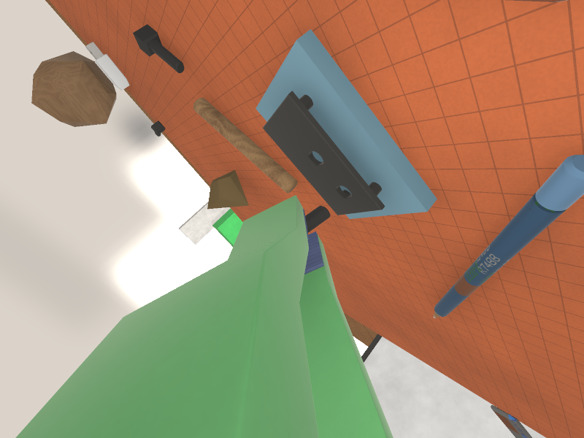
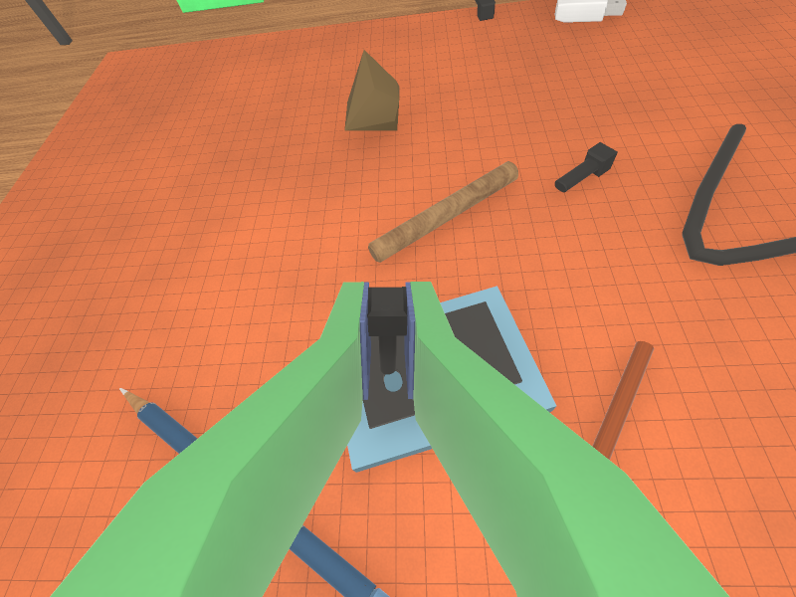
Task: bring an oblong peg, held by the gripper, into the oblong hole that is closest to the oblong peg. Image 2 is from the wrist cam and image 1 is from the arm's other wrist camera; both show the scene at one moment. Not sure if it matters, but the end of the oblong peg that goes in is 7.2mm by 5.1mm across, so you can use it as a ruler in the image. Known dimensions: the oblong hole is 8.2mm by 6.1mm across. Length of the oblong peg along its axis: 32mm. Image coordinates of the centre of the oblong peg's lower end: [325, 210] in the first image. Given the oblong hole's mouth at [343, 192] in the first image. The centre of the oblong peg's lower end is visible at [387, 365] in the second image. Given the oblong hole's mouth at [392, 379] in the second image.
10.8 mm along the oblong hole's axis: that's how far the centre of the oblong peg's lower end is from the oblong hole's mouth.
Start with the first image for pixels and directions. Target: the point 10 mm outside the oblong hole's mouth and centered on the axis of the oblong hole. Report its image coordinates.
[328, 209]

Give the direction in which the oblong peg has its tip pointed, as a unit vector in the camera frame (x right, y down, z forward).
[0.80, -0.56, 0.19]

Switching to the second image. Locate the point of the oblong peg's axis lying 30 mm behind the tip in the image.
[387, 303]

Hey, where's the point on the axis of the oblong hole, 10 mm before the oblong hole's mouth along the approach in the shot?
[388, 369]

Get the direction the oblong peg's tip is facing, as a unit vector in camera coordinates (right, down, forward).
[-0.02, 0.66, 0.75]

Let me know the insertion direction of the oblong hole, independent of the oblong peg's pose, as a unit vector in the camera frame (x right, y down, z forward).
[0.11, 0.51, 0.85]

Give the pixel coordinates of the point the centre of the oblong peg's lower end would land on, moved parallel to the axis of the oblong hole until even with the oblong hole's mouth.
[392, 377]

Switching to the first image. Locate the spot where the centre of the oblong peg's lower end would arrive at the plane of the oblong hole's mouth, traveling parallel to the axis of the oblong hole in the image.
[342, 192]

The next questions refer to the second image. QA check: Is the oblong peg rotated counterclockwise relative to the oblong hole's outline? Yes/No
No

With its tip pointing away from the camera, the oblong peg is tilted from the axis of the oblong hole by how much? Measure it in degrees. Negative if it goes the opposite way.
-8

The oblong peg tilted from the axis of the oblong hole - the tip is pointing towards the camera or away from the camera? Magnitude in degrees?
towards, 8°

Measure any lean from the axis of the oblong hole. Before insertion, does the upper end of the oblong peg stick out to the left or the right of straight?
right

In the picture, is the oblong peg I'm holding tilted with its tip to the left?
Yes
